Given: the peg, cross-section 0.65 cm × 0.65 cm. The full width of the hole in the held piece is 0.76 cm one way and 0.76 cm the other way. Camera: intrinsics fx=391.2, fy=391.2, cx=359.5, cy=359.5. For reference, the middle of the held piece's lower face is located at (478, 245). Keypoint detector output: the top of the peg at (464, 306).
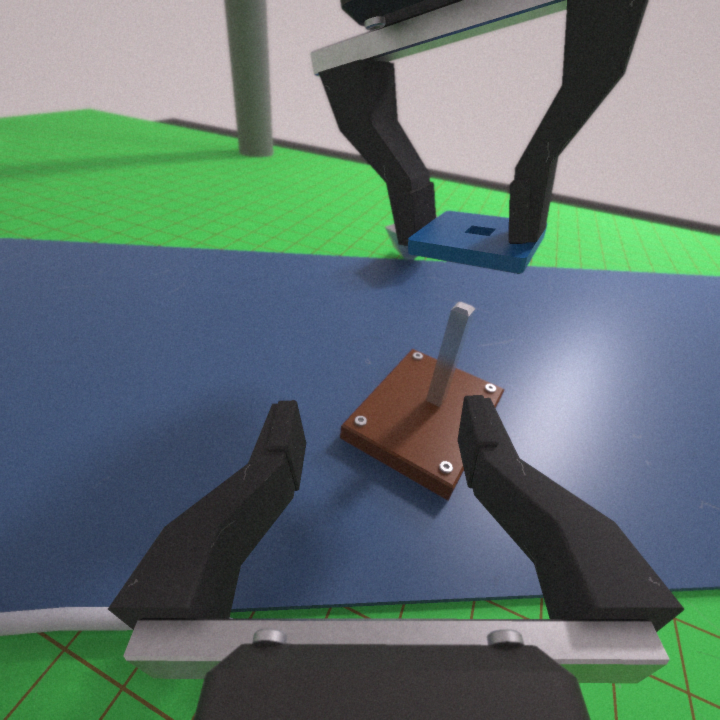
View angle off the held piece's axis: 71°
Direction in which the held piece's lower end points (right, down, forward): [0.03, 0.81, 0.59]
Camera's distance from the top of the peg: 14.1 cm
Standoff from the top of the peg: 21.9 mm
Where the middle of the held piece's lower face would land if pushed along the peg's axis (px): (460, 305)

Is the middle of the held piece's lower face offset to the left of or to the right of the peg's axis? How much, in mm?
Left, 1.3 mm

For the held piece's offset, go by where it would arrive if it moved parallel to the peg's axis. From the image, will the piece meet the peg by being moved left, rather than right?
No

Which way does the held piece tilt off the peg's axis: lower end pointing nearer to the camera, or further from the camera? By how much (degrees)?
Nearer, 1°

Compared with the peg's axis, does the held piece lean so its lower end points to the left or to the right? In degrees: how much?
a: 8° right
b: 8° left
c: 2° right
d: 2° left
a

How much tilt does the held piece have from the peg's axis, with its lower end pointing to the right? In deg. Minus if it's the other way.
8

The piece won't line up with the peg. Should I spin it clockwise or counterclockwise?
Spin it 2° clockwise.

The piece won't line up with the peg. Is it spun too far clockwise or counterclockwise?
It's spun 2° too far counterclockwise.

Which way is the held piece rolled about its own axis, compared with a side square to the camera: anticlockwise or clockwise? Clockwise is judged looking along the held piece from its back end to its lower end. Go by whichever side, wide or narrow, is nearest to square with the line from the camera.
Clockwise
